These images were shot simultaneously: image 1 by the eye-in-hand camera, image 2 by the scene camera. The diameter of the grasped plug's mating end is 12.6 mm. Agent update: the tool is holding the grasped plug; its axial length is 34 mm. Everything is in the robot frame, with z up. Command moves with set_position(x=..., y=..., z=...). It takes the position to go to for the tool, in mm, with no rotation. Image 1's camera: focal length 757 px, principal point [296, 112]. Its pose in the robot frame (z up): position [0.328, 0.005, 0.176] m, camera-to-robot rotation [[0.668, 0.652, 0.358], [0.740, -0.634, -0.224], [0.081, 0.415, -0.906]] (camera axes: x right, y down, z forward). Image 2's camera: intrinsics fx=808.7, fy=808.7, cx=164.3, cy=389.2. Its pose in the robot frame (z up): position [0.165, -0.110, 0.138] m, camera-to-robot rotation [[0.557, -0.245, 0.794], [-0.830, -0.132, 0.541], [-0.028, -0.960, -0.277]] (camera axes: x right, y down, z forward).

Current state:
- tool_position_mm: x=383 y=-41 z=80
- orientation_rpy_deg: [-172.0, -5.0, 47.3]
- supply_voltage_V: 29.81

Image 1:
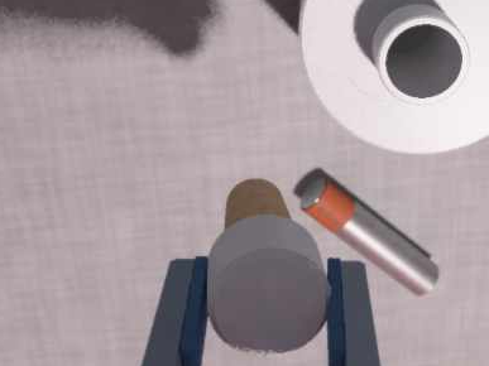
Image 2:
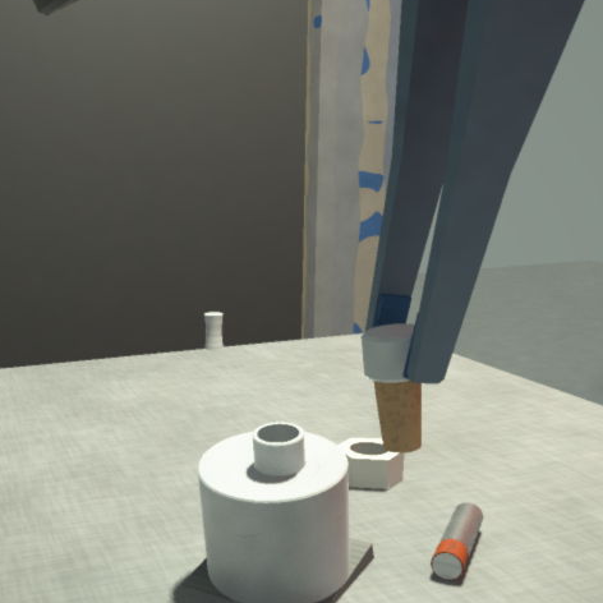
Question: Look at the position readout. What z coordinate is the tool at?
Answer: 80

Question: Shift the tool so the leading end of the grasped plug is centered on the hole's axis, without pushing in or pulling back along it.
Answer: set_position(x=384, y=-1, z=80)

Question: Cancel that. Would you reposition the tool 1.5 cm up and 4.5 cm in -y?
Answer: set_position(x=383, y=-86, z=95)
